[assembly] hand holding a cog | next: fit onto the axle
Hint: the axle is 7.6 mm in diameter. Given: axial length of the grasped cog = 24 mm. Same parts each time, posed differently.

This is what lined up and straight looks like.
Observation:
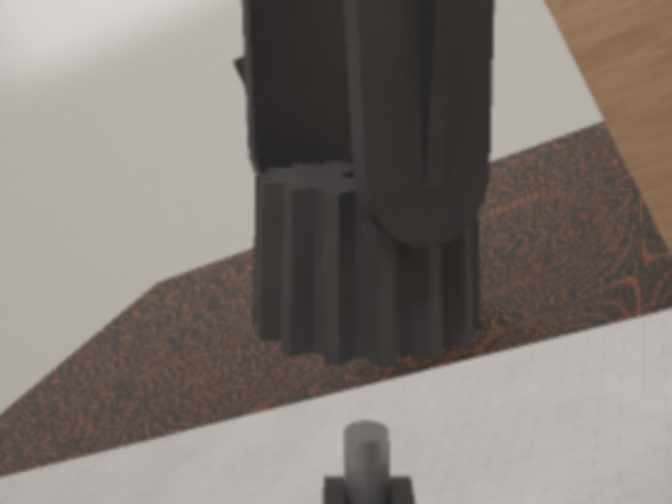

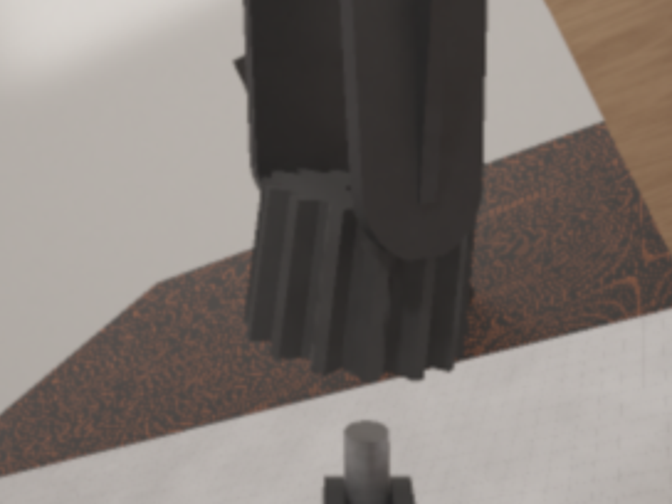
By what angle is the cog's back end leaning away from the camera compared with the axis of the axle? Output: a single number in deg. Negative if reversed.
-1

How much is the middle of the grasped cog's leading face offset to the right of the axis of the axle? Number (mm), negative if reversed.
-2.3

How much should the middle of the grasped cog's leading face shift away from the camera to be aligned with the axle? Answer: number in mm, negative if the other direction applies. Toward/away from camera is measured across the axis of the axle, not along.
-4.0
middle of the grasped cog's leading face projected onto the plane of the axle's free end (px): [353, 419]

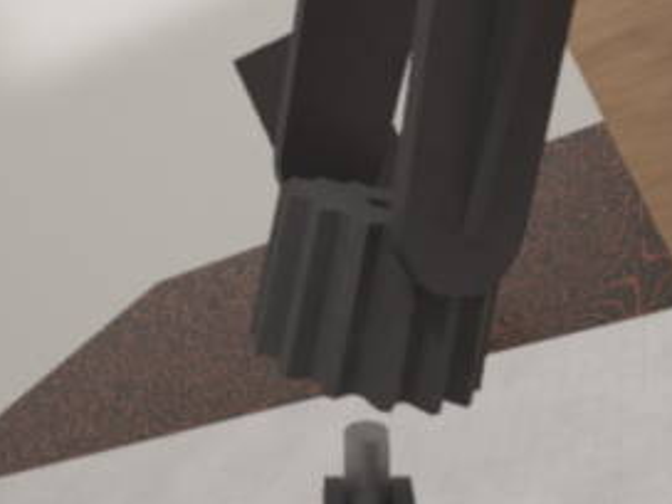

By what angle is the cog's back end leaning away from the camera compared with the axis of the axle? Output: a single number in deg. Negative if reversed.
1

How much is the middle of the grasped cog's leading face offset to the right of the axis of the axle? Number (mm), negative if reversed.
-0.5

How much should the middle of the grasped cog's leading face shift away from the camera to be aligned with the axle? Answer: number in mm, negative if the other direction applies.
3.4
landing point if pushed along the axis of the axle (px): [363, 441]

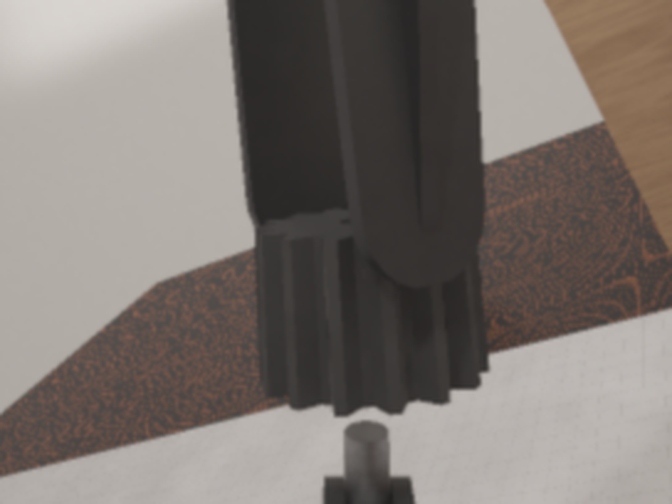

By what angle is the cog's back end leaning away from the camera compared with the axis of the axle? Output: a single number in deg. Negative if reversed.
4

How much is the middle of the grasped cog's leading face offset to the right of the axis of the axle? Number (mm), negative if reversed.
1.3

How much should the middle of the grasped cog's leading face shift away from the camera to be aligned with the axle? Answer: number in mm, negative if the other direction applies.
-0.2
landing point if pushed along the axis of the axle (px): [374, 430]

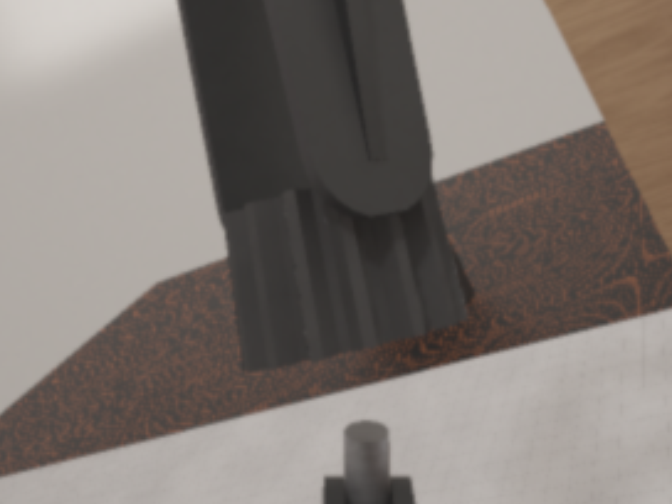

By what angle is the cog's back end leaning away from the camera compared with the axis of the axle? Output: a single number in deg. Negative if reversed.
16

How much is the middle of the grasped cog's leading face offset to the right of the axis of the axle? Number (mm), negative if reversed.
-1.6

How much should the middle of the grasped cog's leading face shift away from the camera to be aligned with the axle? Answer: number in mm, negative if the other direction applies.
1.0
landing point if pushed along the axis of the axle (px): [356, 434]

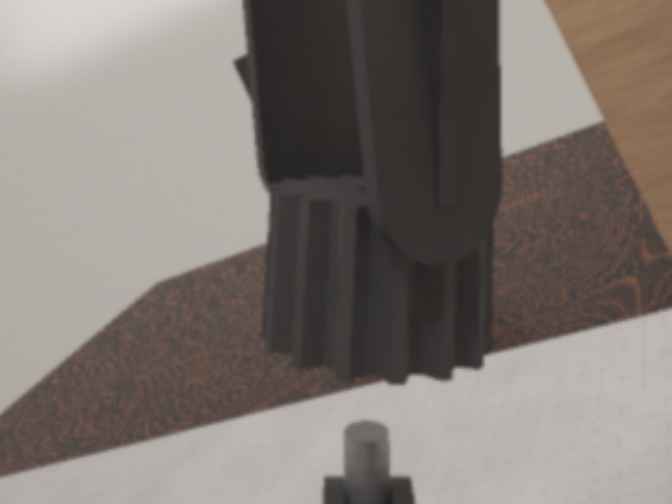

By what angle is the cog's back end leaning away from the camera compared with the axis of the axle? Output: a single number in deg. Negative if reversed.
2

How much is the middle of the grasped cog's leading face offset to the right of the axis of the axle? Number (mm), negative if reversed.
1.5

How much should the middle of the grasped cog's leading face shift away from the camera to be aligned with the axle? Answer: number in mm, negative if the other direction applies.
0.6
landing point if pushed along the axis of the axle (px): [376, 433]

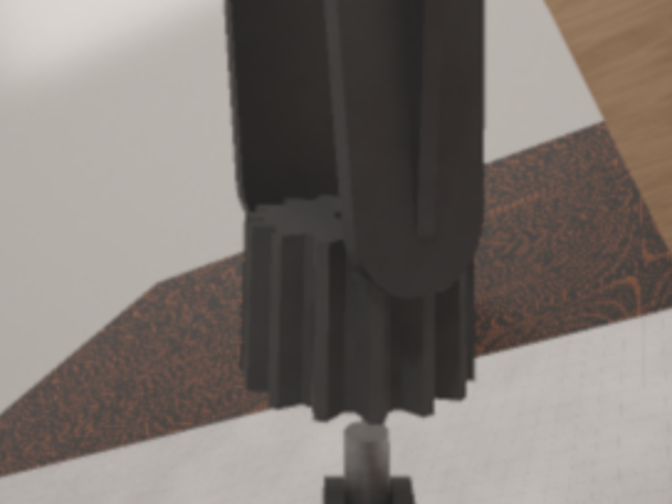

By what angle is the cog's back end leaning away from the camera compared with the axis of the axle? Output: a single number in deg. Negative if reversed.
0

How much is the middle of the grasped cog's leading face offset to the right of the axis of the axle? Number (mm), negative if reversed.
-1.5

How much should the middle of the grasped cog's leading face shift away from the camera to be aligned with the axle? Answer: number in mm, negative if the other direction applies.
3.0
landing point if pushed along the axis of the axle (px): [357, 440]

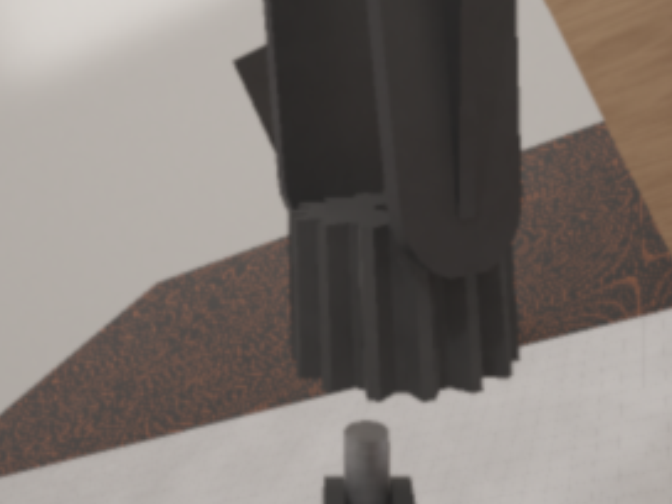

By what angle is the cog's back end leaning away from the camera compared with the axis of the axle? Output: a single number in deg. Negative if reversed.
2

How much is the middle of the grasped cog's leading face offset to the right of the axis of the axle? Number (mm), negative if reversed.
6.4

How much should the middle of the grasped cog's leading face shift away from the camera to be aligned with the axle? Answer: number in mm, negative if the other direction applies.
-1.2
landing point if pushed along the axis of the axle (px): [405, 428]
